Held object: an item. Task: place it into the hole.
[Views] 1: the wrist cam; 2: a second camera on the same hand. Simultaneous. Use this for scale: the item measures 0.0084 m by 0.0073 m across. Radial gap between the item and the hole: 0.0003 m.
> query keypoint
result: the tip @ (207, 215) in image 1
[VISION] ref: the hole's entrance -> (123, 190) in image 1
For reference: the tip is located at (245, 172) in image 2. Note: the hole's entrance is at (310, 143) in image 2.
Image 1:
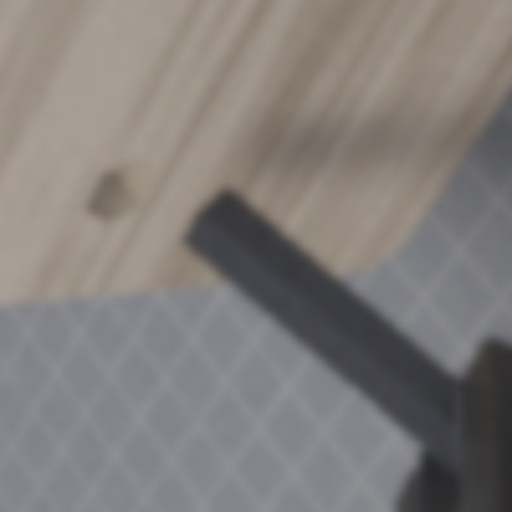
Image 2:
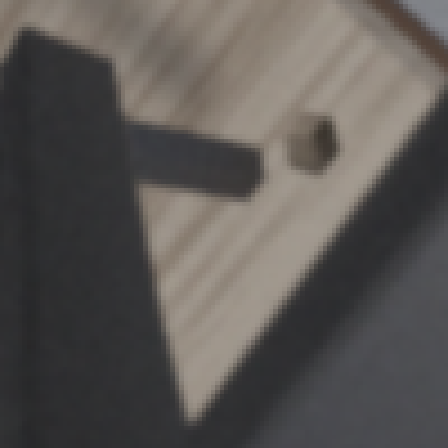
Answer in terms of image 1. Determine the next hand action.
Swing the item's back end 10° left and 13° closer to the camera, pivoting on its tip. Move the item 5.0 mm left and 2.3 mm farther from the camera. Then guide it straight in.
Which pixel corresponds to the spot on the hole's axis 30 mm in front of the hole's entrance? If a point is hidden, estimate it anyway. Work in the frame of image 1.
(291, 398)
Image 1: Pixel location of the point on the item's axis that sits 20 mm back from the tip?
(359, 344)
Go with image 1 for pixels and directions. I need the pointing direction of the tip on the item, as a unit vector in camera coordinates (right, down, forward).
[-0.76, -0.64, 0.08]
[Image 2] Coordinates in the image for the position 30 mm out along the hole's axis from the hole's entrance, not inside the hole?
(196, 155)
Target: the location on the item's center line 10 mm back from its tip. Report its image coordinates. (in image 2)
(192, 161)
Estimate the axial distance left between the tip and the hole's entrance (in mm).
9.9
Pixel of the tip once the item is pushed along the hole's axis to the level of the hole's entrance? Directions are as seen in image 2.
(280, 167)
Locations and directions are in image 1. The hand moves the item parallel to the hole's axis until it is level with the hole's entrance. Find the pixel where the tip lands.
(153, 149)
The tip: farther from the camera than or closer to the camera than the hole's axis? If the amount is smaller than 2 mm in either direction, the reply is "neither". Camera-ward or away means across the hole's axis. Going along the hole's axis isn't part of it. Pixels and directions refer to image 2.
Farther
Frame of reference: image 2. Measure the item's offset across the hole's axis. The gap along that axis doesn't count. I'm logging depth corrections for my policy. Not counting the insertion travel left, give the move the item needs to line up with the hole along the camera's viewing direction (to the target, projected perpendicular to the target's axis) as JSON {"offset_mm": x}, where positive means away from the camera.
{"offset_mm": -4.8}
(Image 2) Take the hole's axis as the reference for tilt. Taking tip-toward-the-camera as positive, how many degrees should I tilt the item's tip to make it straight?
-12 degrees
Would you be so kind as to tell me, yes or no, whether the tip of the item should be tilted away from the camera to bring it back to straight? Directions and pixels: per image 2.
Yes
